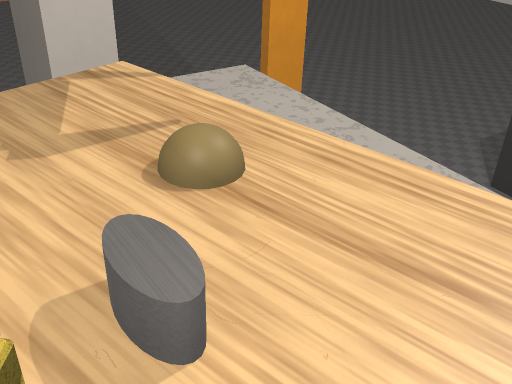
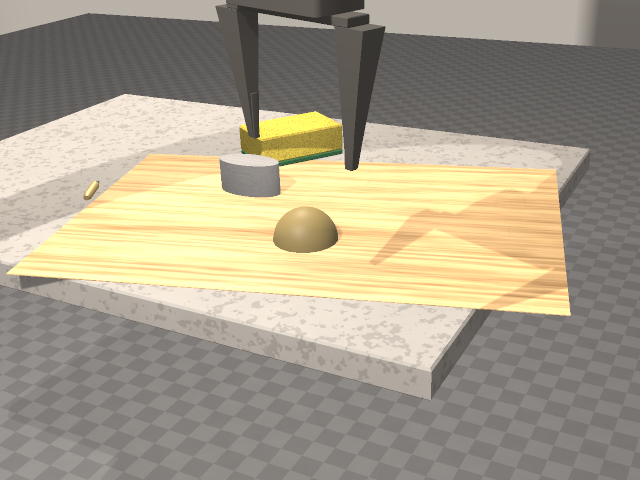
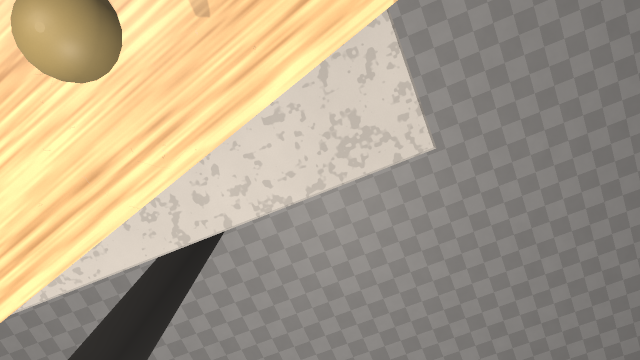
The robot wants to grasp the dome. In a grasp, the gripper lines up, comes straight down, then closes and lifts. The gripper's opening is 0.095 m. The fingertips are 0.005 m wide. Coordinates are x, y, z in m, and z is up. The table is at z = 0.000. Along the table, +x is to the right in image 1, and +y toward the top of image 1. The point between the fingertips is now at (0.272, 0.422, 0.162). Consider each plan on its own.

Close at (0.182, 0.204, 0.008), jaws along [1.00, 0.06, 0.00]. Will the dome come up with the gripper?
No.

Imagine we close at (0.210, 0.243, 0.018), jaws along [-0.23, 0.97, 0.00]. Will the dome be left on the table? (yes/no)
yes
